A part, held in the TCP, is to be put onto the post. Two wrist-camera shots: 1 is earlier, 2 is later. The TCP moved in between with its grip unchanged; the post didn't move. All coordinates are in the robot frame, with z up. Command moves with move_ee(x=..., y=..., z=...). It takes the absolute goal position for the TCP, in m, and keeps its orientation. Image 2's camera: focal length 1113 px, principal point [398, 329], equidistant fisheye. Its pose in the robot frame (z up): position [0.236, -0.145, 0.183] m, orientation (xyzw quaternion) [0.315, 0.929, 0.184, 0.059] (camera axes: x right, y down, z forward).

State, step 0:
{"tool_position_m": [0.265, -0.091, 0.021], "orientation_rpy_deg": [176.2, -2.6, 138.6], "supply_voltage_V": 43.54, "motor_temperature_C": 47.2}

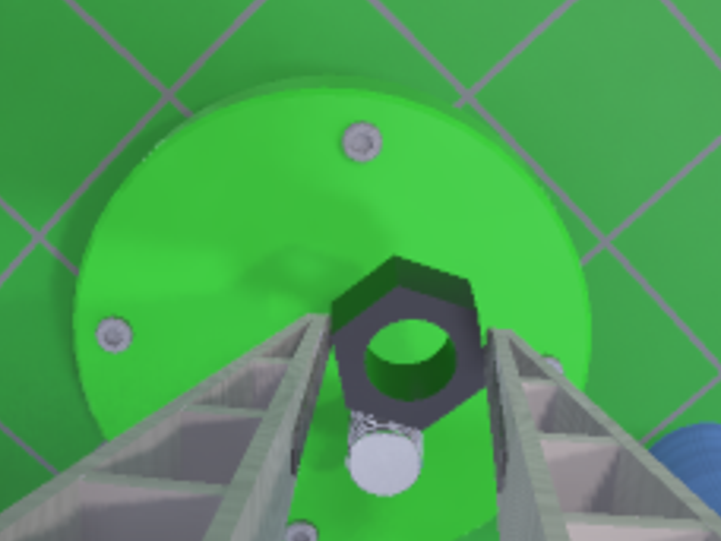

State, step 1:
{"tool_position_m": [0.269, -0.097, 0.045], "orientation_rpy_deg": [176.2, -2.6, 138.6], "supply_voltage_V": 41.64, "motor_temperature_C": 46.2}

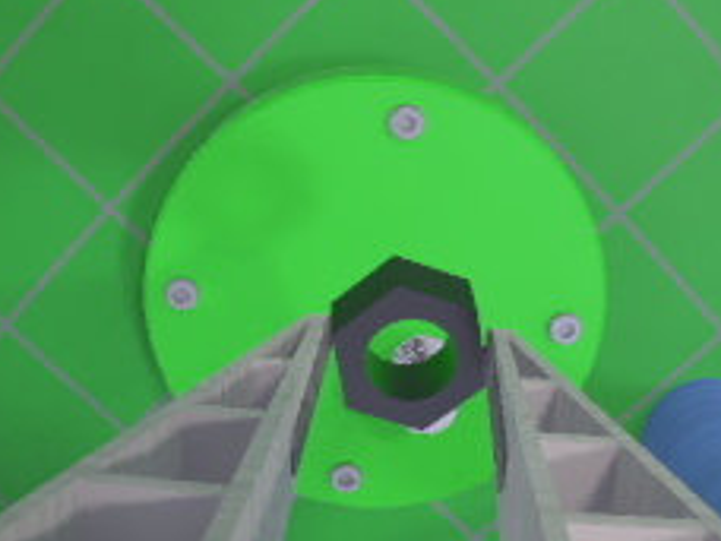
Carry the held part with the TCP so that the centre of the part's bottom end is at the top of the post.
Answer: move_ee(x=0.283, y=-0.072, z=0.013)
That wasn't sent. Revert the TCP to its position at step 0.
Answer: move_ee(x=0.265, y=-0.091, z=0.021)
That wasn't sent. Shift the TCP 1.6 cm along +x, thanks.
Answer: move_ee(x=0.285, y=-0.097, z=0.045)
